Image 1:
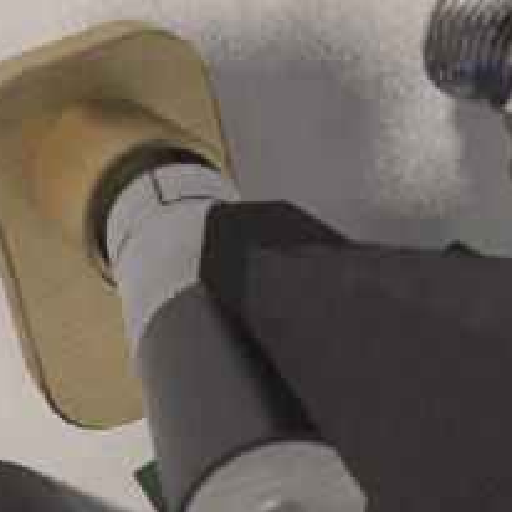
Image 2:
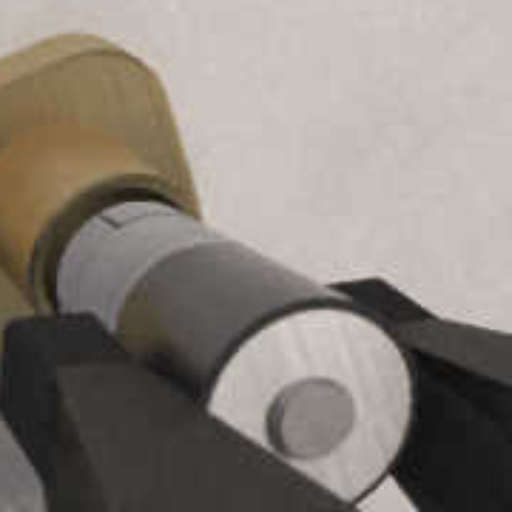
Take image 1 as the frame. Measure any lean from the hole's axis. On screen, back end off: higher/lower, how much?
Lower, 7°
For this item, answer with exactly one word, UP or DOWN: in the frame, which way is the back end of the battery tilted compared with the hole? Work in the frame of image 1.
DOWN
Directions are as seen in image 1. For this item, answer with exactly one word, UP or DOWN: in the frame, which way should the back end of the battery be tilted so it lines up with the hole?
UP
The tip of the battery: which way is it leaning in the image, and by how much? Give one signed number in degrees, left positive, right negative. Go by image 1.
-11°
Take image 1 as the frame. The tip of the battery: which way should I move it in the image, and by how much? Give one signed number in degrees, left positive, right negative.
11°
